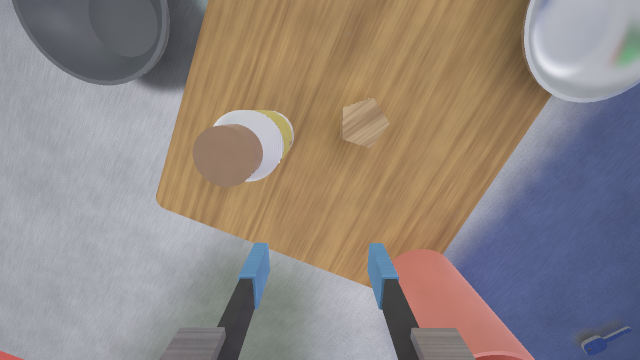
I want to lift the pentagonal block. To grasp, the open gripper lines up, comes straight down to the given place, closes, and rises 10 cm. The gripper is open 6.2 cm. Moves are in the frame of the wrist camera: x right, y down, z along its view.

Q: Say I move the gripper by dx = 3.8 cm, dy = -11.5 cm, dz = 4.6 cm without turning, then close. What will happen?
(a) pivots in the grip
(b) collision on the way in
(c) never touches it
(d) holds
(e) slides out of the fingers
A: d

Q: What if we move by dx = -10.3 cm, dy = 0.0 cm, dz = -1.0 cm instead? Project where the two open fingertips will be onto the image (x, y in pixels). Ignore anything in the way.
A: (89, 262) and (196, 263)

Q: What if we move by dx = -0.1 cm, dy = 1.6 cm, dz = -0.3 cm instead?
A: (266, 285) and (367, 285)

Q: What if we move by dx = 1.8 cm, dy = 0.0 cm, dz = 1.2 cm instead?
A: (299, 251) and (391, 251)

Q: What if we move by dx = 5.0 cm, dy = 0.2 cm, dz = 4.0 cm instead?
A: (342, 243) and (420, 243)

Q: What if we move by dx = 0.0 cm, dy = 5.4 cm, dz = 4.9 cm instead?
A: (282, 301) and (355, 302)

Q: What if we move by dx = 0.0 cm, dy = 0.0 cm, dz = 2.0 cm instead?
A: (275, 247) and (362, 248)

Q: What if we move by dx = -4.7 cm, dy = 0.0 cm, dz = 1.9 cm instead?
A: (208, 248) and (296, 248)

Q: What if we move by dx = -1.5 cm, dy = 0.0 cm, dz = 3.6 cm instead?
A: (259, 241) and (338, 242)
